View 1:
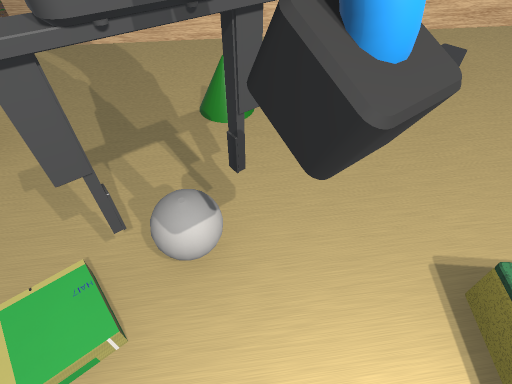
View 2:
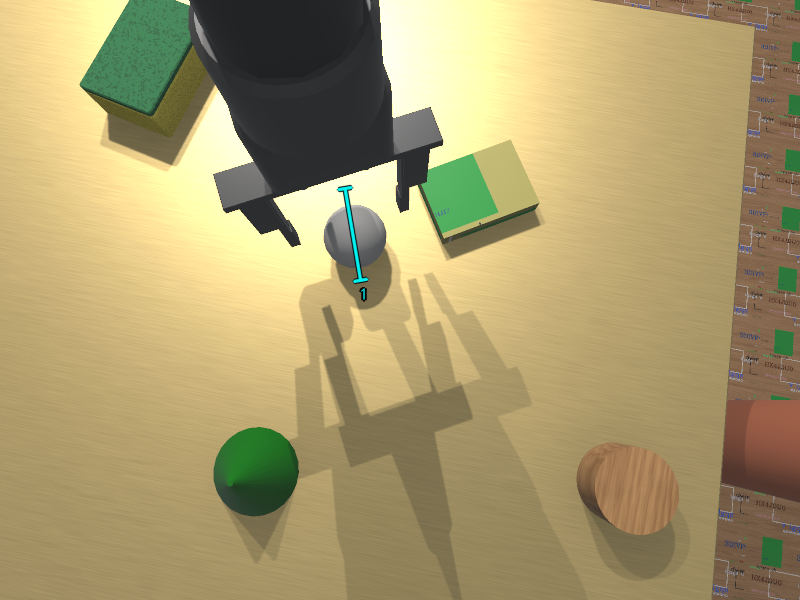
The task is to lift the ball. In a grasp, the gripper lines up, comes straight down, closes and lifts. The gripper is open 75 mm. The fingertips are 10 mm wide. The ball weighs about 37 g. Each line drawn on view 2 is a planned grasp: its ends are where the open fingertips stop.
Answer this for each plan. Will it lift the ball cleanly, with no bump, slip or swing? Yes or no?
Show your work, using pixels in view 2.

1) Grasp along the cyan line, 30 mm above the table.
Open fingertips: [345, 188] and [360, 280]
Way in: clear.
The fingers overlap it by 19 mm from their tips.
Width at the pads: 46 mm
Once gripped, the pads press on it about 10° from head-on.
Weight: about 37 g
Center of mass: [355, 236], 1 mm horizontally from the middle of where it's gripped
The pads can hold that.
Answer: Yes
